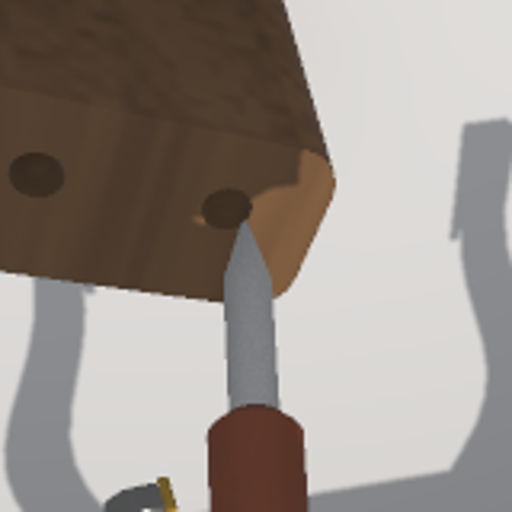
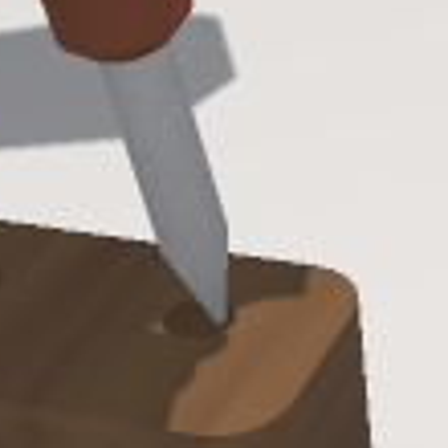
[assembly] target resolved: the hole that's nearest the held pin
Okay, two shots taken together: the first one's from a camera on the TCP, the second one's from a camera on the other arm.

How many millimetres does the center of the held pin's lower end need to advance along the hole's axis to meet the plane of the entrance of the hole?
0.8 mm
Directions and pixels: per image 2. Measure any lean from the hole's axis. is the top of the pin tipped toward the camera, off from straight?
yes
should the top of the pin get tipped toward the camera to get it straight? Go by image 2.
no
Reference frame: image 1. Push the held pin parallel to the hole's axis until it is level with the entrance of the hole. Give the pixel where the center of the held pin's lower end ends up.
(243, 219)
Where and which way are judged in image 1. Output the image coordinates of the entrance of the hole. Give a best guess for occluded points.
(226, 209)
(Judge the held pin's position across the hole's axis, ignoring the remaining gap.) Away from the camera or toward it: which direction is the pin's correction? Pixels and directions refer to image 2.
Away from the camera.
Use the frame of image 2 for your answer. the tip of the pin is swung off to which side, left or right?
right
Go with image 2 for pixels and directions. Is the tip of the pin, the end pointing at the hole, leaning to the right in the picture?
Yes
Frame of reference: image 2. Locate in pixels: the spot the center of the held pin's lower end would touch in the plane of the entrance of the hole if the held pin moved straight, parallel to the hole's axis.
(220, 328)
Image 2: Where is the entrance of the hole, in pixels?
(199, 317)
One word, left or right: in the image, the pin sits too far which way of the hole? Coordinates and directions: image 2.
right
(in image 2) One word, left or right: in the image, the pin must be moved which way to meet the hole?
left
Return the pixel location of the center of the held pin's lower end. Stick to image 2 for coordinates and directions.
(219, 320)
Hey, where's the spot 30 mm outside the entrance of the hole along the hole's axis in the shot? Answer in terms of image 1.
(272, 403)
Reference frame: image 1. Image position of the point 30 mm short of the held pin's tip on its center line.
(255, 437)
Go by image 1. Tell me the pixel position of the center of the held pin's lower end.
(244, 224)
